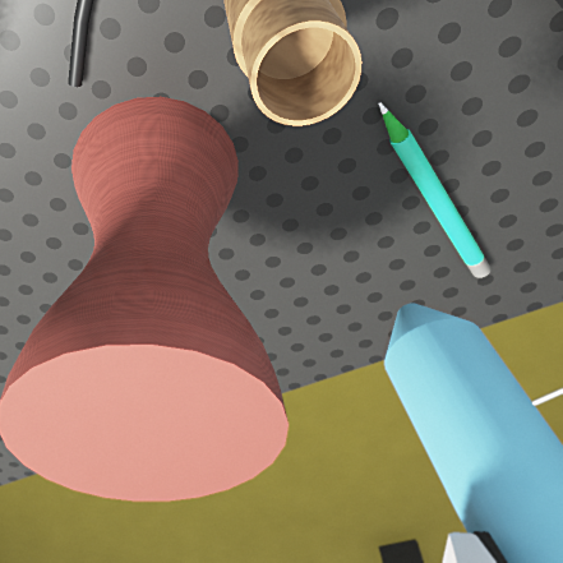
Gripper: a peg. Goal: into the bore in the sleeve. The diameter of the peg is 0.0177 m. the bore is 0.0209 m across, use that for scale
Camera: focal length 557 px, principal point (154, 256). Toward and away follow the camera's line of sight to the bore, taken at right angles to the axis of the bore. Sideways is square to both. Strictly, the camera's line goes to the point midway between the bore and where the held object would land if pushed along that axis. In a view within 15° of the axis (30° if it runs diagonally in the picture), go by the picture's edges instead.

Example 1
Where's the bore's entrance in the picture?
(305, 76)
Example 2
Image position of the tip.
(408, 311)
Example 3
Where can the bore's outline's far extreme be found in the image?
(321, 115)
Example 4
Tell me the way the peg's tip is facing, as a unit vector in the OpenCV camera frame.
[-0.08, -0.64, 0.77]
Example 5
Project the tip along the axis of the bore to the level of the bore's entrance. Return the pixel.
(359, 194)
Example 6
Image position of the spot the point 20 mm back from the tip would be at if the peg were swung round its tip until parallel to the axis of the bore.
(444, 396)
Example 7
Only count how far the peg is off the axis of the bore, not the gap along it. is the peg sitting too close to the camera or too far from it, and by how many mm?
too far from the camera, 36.1 mm
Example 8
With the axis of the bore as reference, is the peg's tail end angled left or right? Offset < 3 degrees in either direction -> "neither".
Right
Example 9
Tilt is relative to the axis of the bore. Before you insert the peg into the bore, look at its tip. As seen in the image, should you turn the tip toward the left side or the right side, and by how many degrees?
The right side, 6.2 degrees
